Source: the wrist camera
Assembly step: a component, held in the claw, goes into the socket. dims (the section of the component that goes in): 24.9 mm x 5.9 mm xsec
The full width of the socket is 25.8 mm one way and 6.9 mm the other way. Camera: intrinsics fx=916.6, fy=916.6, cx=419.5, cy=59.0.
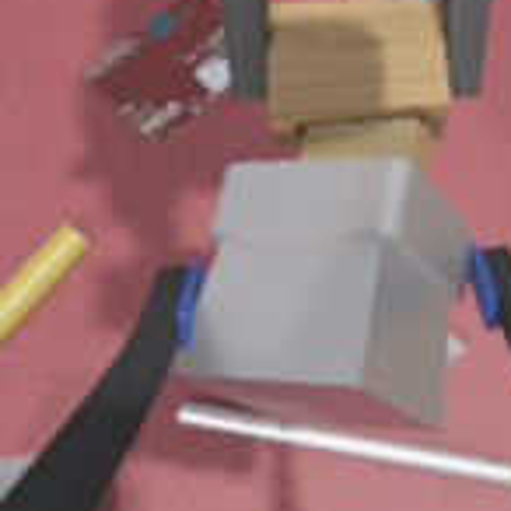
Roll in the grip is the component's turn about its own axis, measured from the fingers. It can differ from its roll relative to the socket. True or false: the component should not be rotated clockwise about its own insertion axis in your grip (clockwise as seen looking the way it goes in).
False
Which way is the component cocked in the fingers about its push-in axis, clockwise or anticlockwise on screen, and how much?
anticlockwise, 28°
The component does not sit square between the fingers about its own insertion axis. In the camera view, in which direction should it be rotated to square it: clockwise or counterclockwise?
Clockwise
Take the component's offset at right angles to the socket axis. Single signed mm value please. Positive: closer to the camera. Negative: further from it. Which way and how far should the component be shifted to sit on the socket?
-5
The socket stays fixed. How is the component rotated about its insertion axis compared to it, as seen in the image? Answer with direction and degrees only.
counterclockwise 28 degrees
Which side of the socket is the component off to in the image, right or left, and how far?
Right, 2 mm
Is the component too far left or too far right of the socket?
right
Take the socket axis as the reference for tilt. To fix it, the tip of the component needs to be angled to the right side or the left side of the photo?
It needs to be angled to the left side.
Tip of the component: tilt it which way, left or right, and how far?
14° to the left
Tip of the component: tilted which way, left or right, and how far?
14° to the right
